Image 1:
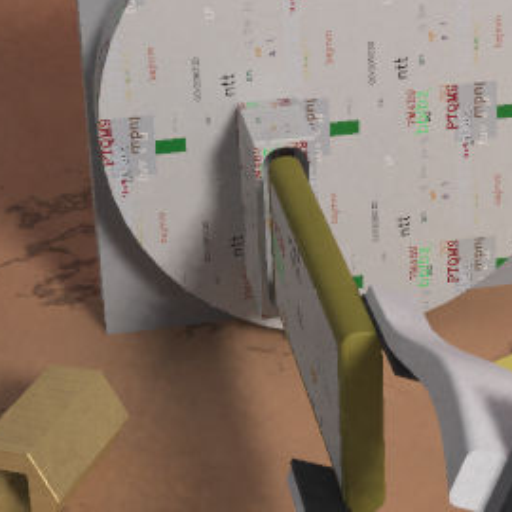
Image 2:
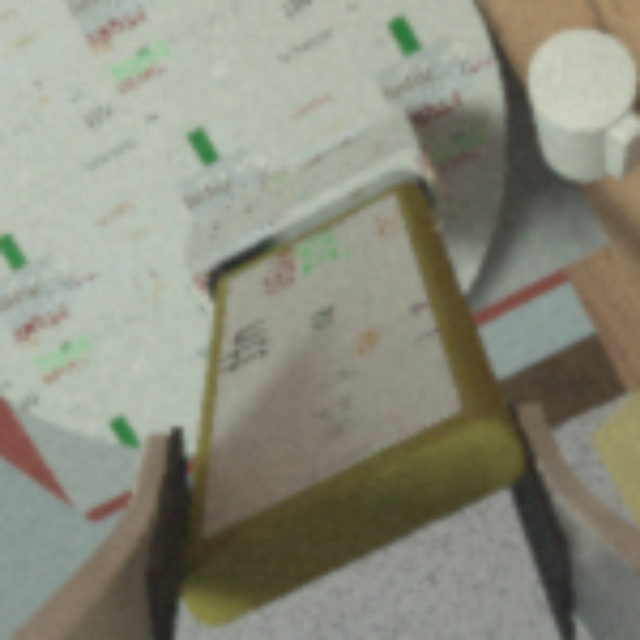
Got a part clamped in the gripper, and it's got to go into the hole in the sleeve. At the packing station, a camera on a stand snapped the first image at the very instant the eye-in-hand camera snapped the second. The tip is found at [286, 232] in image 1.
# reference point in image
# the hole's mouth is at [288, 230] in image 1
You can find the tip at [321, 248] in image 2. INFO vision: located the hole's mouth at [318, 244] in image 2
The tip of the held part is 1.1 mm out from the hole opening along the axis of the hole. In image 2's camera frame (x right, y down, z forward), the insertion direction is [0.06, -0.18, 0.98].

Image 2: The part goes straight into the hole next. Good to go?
Yes. It's lined up and straight, so guide it straight in.
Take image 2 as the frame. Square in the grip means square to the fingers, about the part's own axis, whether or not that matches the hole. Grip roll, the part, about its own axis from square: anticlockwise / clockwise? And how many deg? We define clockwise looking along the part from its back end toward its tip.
Anticlockwise, 23.7°
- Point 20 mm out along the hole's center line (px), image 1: [301, 262]
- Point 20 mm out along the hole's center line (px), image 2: [322, 280]
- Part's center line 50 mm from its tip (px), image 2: [332, 354]
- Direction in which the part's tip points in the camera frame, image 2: [0.06, -0.18, 0.98]
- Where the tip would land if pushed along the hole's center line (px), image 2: [321, 246]
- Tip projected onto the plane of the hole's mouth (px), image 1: [286, 231]
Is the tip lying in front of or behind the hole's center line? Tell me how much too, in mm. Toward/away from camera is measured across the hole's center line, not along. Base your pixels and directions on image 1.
0.0 mm
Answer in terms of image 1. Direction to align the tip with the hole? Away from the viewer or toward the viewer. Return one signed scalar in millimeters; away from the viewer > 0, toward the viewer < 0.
0.0
